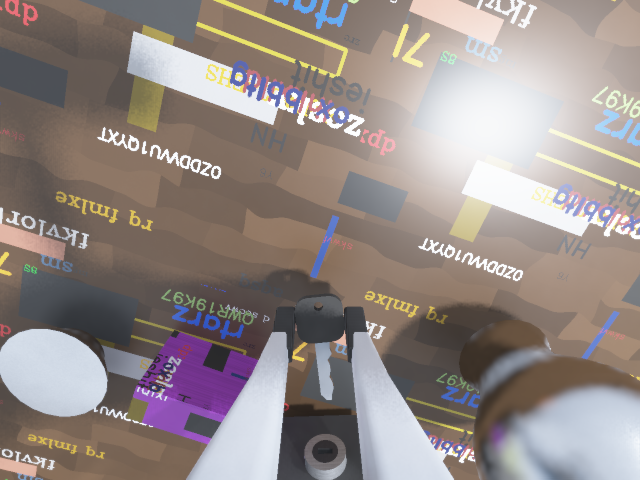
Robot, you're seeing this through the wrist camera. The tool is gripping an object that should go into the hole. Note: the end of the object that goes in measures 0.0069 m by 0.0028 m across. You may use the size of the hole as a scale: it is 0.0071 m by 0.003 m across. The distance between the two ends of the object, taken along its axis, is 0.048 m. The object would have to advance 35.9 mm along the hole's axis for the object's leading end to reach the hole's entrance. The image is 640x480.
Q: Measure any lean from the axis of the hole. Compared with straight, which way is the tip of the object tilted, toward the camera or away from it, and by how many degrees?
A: Toward the camera, 10°

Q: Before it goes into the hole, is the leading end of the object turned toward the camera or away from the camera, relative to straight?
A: toward

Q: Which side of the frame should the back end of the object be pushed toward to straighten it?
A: Right

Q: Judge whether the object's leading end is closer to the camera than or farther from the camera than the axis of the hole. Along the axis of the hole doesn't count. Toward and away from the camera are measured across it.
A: Closer
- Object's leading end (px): (329, 398)
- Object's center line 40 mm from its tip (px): (319, 314)
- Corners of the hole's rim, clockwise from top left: (317, 448), (332, 448), (332, 453), (317, 454)
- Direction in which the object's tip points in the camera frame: [0.11, 0.98, 0.16]
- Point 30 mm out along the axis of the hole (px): (322, 402)
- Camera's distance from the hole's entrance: 20.8 cm
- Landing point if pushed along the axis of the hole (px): (332, 457)
